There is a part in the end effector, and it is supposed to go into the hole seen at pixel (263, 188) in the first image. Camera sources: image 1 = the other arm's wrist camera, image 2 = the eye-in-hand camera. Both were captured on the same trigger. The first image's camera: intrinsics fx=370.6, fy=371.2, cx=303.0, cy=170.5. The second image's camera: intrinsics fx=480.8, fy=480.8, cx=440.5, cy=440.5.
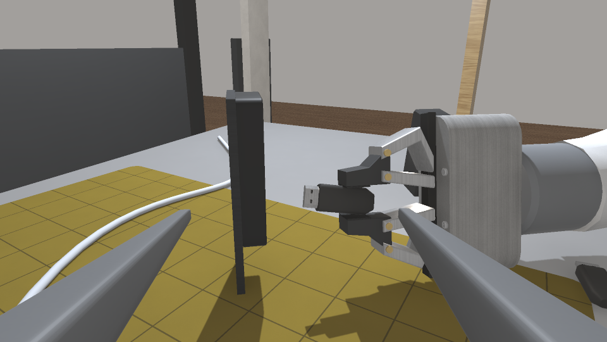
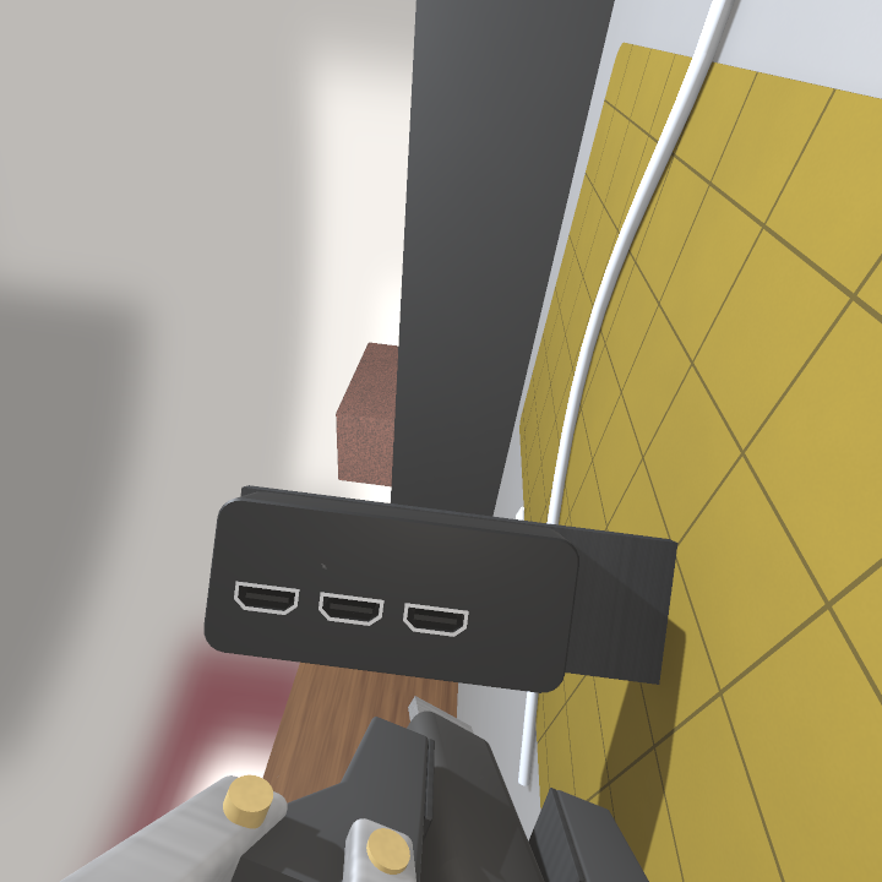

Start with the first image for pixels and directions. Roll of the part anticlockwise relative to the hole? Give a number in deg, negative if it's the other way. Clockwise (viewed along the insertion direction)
-25
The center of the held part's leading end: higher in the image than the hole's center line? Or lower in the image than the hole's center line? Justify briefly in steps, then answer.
Tip at (304, 196), hole at (263, 188)
Gap along the axis ≈ 24.6 mm
Pushed straight in, it lands at (265, 198)
Its miss has a component of 10.0 px toward the bottom of the picture
Scale that way ≈ 1.58 px/mm
Offset = 10.0 / 1.58 = 6.3 mm
Answer: Lower
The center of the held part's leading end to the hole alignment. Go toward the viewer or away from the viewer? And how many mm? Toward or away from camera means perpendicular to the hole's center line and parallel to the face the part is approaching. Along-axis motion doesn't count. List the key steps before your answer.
The first image: tip at (304, 196), hole at (263, 188)
The second image: tip at (437, 719), hole at (435, 620)
Let g be the gap along the axis, d the offset away from the first image's camera, and s the offset downward in the first image
s ≈ 6.3 mm
In the first image it looks 25.2 mm out along the axis: 1.0 g - 0.06 d = 25.2
In the second image it looks 19.3 mm out along the axis: 0.36 g - 0.83 d + 0.43 s = 19.3
Solving: g = 24.6 mm, d = -9.3 mm
Answer: Away, 9.3 mm
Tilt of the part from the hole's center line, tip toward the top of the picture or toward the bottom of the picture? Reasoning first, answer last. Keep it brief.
Tip at (304, 196)
30 mm back along its center line: (348, 200)
If it were straight, that would be at (349, 193)
The difference has a component of 6.8 px toward the bottom of the picture
At about 1.54 px/mm, that's 6.8 / 1.54 = 4.4 mm
Its back end leans asin(4.4 / 30) = 8° that way, so its tip points toward the top of the picture
Answer: Up
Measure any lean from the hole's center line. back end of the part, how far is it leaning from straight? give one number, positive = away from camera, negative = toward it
+4°
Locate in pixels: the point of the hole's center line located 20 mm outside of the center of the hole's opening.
(294, 186)
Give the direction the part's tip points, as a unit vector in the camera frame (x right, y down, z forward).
[-0.97, -0.10, -0.23]
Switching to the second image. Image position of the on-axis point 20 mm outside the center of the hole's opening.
(433, 655)
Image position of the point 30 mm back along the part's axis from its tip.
(468, 841)
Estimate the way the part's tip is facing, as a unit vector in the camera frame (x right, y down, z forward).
[-0.16, -0.02, 0.99]
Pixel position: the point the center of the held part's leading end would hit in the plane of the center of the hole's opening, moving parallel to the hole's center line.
(438, 664)
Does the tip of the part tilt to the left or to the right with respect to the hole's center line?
Left
